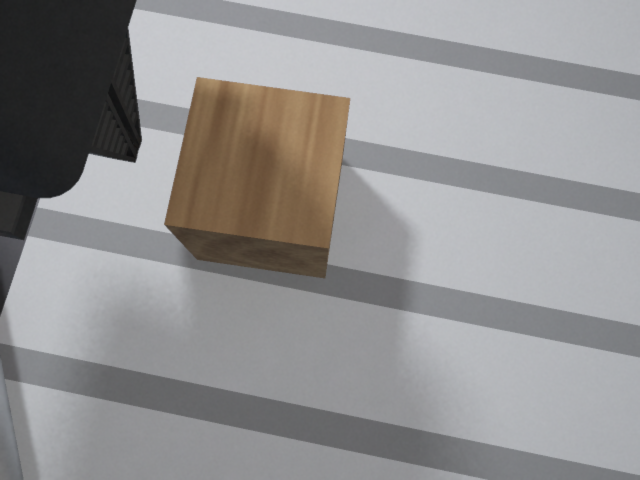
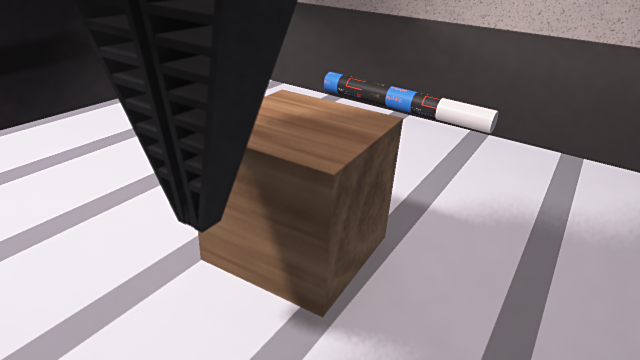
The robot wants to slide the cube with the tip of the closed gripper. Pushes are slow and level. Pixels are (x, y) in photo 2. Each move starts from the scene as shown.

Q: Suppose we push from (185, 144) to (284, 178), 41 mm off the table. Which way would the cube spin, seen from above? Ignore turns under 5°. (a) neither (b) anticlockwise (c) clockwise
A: b

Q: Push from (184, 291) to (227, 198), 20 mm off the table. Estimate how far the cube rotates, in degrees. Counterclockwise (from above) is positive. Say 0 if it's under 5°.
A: -26

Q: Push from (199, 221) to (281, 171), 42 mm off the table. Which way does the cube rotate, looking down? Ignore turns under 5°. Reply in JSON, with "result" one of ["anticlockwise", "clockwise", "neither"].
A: {"result": "neither"}

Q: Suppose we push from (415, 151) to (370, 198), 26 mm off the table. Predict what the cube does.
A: It slides, and turns clockwise by about 15° (seen from above).
